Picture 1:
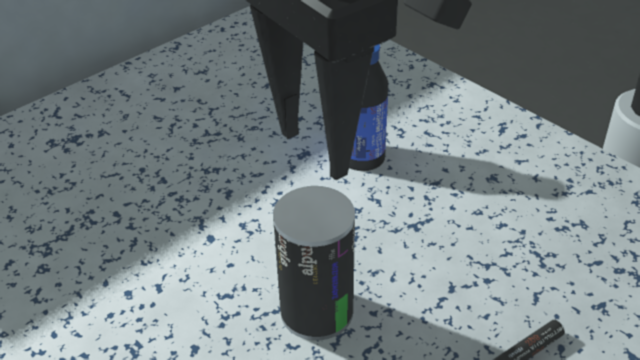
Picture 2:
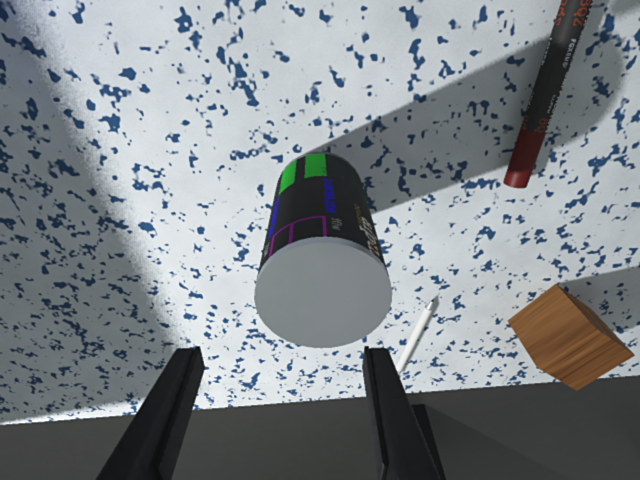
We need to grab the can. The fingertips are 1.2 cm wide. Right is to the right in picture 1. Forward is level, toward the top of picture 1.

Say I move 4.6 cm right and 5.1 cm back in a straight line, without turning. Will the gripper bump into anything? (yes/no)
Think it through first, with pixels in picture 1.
Path of the gripper's tip: (313, 155) to (376, 197)
Height above the table: 16.6 cm to 16.6 cm
Nothing is in the way.
Answer: no
